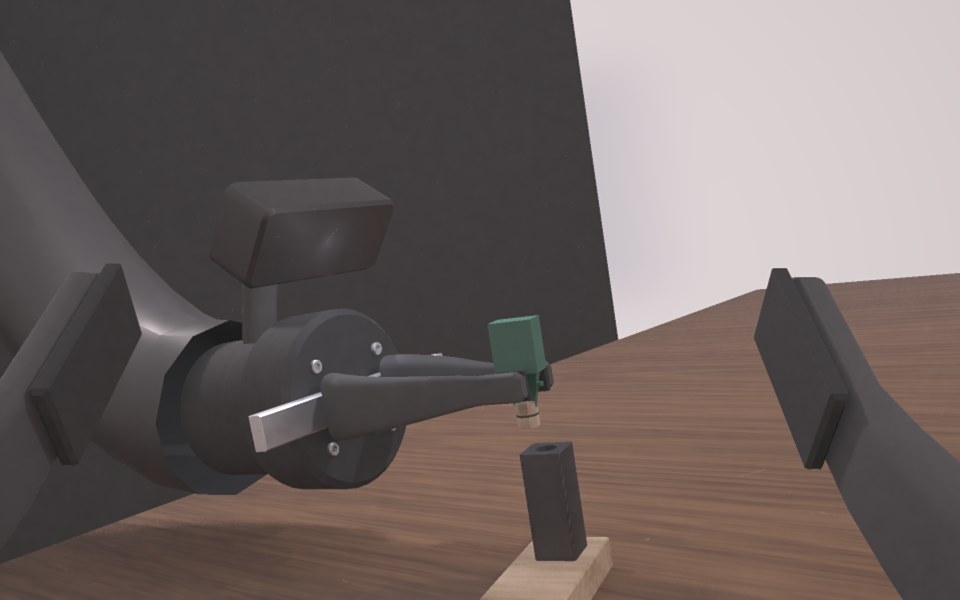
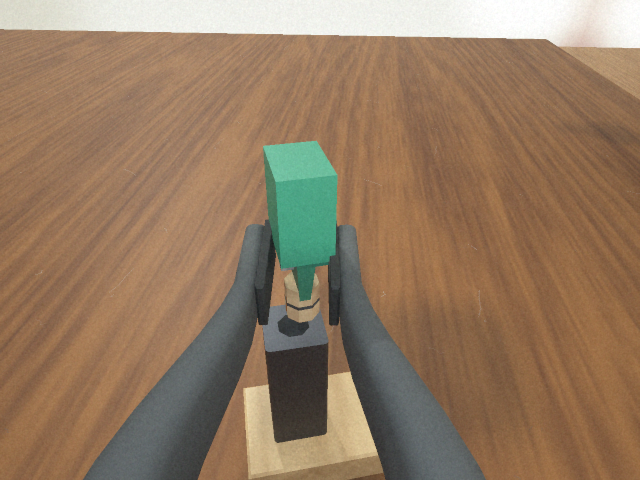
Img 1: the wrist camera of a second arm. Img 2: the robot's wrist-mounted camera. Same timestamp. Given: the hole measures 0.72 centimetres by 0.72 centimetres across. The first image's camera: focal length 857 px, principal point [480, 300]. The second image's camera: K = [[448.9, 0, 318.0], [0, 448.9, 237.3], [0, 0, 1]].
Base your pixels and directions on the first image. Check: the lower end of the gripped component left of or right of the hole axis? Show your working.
Bottom at [529, 426], hole at [546, 448]
Gap along the axis ≈ 8.2 mm
Pushed straight in, it lands at [532, 450]
Its miss has a component of 13.4 px left
Scale that way ≈ 2.98 px/mm
Offset = 13.4 / 2.98 = 4.5 mm
Answer: Left
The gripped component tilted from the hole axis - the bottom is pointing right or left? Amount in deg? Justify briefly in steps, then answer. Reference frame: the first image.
Bottom at [529, 426]
30 mm back along its center line: [516, 338]
If it were straight, that would be at [516, 338]
The difference has a component of 0.0 px right
At about 3.01 px/mm, that's 0.0 / 3.01 = 0.0 mm
Its tail end leans asin(0.0 / 30) = 0° that way
Answer: 0 degrees
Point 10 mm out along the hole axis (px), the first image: [541, 419]
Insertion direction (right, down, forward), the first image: [0.15, 0.99, 0.07]
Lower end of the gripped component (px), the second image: [302, 311]
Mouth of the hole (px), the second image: [293, 324]
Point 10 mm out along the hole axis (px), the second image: [291, 293]
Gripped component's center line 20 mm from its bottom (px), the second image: [300, 236]
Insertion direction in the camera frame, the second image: [0.00, 0.82, 0.57]
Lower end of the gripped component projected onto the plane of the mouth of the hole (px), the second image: [303, 336]
